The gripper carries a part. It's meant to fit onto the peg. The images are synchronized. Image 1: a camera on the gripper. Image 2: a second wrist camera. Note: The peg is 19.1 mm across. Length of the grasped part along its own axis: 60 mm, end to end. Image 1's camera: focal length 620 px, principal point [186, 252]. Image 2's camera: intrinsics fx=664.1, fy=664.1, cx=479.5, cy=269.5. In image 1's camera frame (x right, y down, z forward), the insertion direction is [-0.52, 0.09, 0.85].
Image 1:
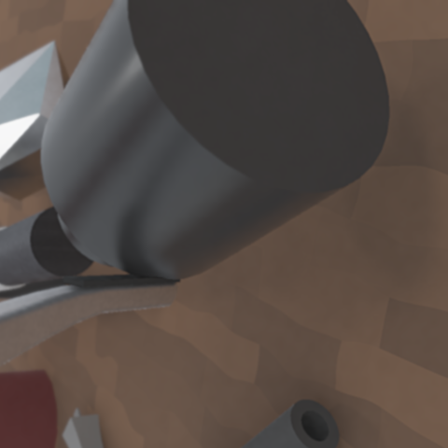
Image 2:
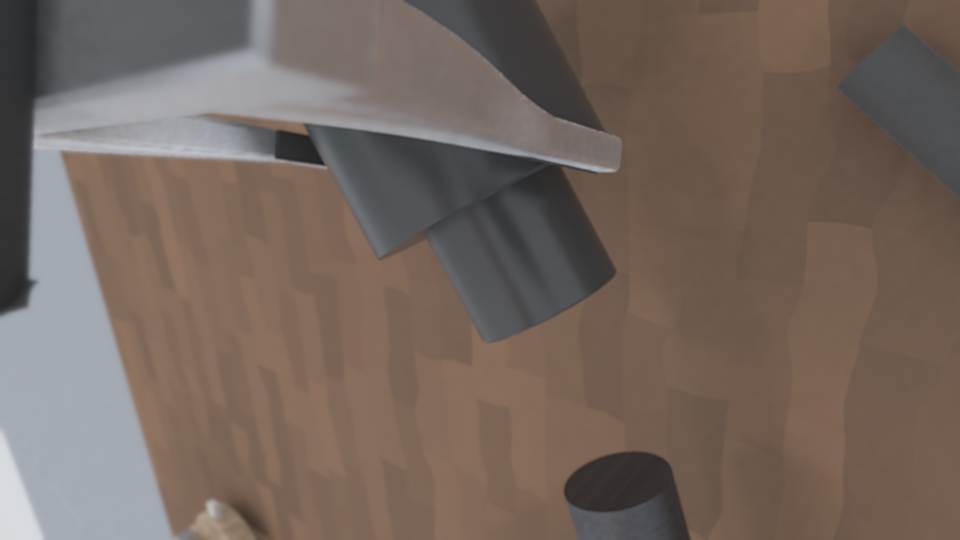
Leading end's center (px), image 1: [113, 212]
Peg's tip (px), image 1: [65, 240]
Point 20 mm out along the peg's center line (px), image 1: [96, 231]
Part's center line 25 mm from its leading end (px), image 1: [163, 161]
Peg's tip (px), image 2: [616, 479]
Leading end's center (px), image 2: [549, 306]
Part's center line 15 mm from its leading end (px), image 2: [506, 227]
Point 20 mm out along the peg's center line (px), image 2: [586, 374]
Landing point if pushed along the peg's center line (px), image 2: [600, 482]
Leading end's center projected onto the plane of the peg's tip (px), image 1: [60, 230]
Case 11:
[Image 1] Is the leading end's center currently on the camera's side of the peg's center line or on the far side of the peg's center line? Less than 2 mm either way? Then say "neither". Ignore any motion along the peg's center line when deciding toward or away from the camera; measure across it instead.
neither
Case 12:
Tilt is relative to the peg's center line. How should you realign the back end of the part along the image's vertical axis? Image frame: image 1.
Tilt it down
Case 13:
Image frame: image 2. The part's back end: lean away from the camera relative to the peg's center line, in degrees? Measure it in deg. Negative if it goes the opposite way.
+6
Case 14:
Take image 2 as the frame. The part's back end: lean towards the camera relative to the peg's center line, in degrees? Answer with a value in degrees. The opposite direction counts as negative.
-6
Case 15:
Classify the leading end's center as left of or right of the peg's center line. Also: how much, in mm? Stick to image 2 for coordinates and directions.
3 mm left
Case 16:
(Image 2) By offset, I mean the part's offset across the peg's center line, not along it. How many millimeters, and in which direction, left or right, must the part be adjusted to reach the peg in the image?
3 mm, right
